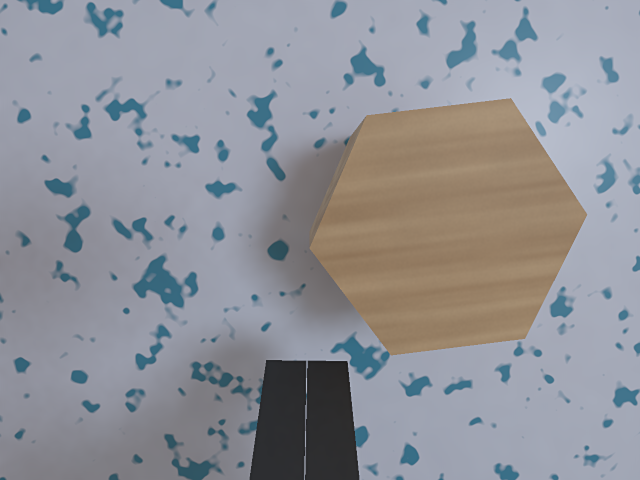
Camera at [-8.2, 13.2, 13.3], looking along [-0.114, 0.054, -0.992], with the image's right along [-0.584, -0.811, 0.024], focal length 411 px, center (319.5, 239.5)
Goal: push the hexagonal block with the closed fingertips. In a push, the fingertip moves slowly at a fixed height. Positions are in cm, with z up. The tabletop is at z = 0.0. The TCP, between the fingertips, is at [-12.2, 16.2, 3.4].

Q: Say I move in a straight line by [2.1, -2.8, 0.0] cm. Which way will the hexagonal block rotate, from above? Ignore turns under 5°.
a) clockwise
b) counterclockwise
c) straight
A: a
